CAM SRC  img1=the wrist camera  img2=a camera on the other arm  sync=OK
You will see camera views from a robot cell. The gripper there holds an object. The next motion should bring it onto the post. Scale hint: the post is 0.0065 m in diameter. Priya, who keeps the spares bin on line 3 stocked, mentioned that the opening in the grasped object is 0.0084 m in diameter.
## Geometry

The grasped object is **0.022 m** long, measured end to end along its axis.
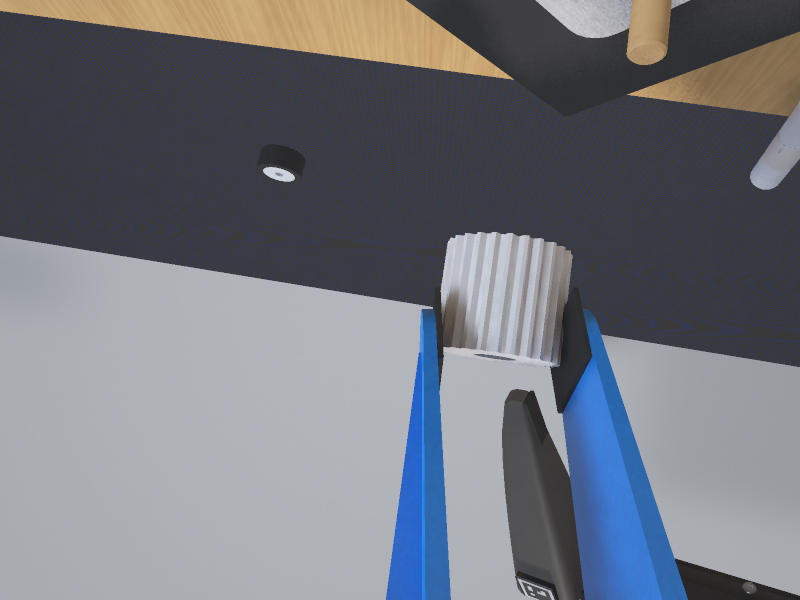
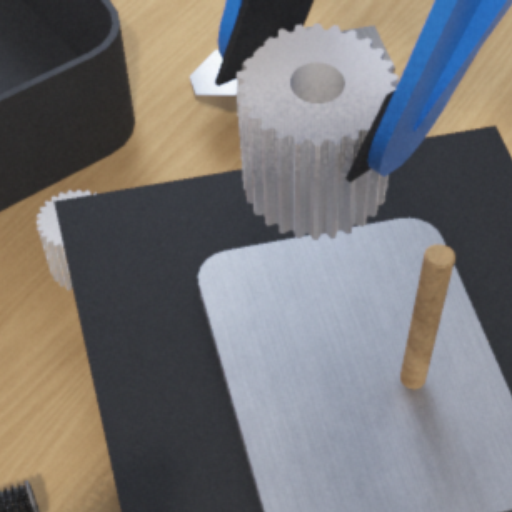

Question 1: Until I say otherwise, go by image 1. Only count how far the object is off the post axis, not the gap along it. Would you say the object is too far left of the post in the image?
Yes
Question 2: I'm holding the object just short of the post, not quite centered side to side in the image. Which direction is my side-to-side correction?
Rightward.
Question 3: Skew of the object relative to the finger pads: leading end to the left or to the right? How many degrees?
right, 9 deg
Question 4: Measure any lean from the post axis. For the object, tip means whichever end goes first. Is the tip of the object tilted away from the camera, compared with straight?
No
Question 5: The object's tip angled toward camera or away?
toward
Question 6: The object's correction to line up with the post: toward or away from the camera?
Toward
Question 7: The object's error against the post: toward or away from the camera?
Away
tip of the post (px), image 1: (646, 55)
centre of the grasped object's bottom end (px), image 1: (508, 250)
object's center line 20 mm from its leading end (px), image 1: (496, 348)
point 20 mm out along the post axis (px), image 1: (636, 161)
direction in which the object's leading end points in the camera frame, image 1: [0.15, -0.98, 0.15]
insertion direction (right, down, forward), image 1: [0.17, -0.96, 0.22]
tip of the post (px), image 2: (439, 254)
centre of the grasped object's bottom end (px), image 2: (315, 181)
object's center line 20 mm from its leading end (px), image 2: (317, 92)
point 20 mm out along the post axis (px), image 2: (455, 182)
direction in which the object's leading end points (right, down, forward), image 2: [-0.03, 0.40, 0.92]
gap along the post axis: 30.4 mm
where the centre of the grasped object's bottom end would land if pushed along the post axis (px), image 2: (309, 294)
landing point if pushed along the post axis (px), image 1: (528, 115)
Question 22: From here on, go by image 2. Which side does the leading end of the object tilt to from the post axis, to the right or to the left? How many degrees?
right, 1 deg
